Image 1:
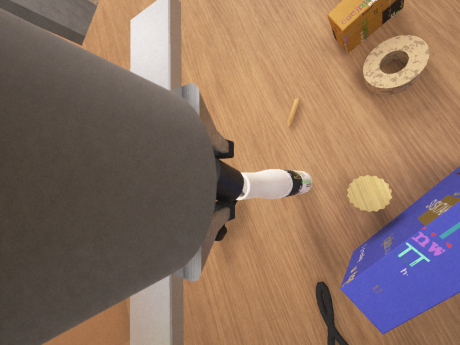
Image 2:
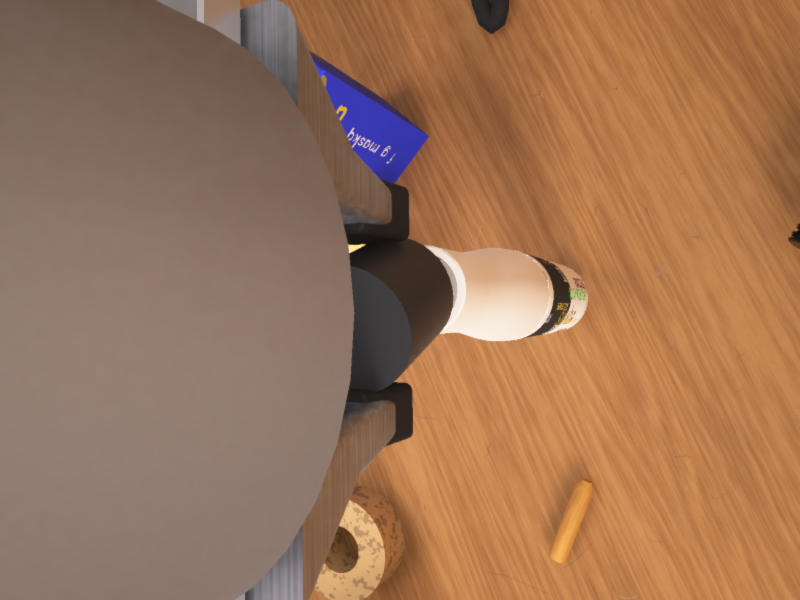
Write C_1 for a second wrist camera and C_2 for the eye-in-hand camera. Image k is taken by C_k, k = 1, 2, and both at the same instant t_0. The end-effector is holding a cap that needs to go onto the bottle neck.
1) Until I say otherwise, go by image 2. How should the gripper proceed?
Swing the cap's rear end 18 degrees up in the image and 3 degrees away from the camera, pivoting on its leading end. Shift the cap 0.7 mm up in the image and 0.6 mm toward the camera. Then guide it straight on.
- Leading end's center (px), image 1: (229, 185)
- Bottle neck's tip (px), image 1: (237, 186)
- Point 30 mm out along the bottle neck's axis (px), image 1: (204, 188)
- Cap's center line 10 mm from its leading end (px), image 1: (218, 180)
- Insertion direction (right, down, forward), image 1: [0.61, 0.02, 0.79]
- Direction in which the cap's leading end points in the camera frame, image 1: [0.61, 0.32, 0.73]
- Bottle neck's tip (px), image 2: (422, 290)
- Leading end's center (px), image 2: (398, 292)
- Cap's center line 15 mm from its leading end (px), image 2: (363, 319)
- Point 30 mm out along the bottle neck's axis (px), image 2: (345, 285)
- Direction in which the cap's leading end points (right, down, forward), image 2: [0.38, -0.28, 0.88]
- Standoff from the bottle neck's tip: 9.6 mm
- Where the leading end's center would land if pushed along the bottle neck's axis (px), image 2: (419, 293)
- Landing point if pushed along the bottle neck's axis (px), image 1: (238, 185)
